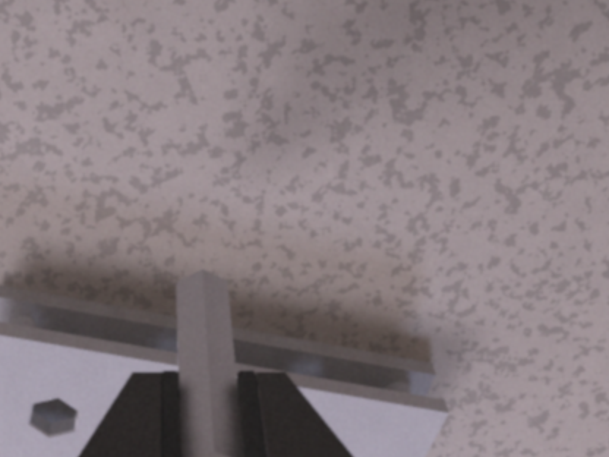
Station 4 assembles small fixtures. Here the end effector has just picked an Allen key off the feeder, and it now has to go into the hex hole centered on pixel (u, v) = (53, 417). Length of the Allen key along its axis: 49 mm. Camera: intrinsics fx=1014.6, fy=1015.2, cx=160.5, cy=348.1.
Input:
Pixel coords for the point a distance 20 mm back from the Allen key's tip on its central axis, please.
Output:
(206, 372)
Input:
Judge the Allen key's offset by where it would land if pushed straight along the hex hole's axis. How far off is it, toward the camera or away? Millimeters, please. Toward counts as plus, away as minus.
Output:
+34.2 mm
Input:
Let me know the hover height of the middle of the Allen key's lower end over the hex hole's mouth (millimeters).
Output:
8.3
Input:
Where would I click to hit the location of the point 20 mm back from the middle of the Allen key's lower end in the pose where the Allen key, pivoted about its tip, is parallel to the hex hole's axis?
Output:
(206, 379)
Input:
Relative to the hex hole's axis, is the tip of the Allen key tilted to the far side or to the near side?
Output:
far side
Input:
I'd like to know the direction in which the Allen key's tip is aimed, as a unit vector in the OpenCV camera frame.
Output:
[0.00, -0.58, 0.81]
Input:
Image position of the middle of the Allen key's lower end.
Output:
(201, 291)
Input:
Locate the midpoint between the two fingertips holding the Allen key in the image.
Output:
(207, 405)
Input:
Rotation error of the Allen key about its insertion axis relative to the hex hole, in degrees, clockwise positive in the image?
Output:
-13
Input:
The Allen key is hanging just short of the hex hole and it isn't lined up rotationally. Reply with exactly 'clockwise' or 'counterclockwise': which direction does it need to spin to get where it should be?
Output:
clockwise
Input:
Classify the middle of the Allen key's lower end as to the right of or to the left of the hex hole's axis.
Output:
right
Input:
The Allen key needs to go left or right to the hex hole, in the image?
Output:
Left
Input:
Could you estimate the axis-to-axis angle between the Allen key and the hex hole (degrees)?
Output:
3
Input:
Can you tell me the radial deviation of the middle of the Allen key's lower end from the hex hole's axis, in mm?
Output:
41.2
